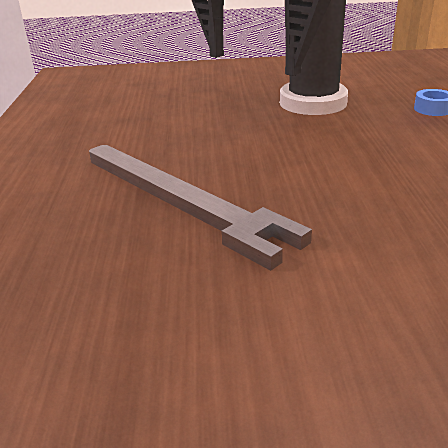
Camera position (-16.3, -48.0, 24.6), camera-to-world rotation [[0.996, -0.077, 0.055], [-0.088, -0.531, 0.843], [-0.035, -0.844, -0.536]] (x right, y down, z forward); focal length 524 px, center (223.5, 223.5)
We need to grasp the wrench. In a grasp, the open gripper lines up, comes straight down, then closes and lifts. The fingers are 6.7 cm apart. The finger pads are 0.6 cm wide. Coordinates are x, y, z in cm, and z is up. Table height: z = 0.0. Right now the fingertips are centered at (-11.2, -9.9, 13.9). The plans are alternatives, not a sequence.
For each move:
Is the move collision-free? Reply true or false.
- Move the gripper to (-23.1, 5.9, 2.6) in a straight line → true
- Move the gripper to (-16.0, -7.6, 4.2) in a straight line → true
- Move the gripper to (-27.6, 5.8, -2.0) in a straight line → false
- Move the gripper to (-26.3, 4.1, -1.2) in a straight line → false
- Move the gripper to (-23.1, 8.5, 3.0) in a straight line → true
